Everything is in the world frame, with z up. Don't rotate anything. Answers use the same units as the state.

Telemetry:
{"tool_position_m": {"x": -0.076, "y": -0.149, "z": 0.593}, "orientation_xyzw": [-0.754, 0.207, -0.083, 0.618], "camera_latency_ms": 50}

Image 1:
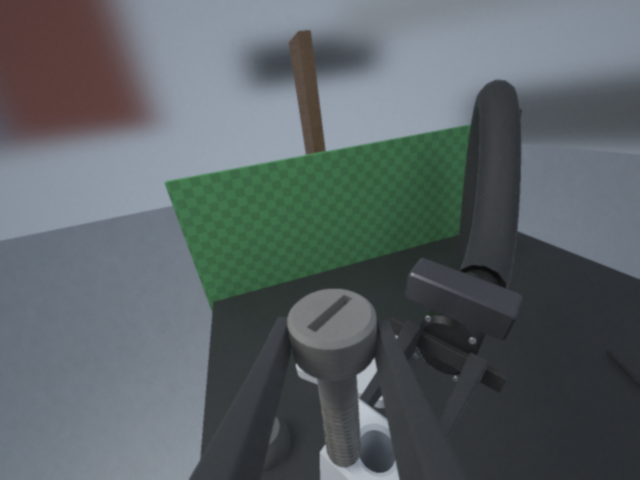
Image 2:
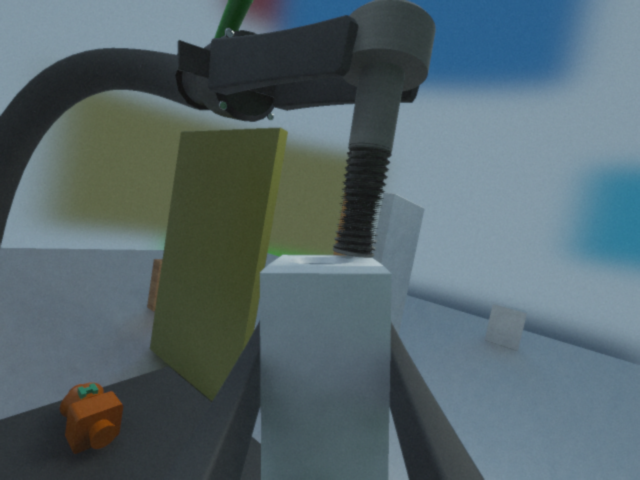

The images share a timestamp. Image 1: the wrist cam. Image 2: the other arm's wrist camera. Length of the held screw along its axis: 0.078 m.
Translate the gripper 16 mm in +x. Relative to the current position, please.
{"x": 0.016, "y": 0.000, "z": 0.000}
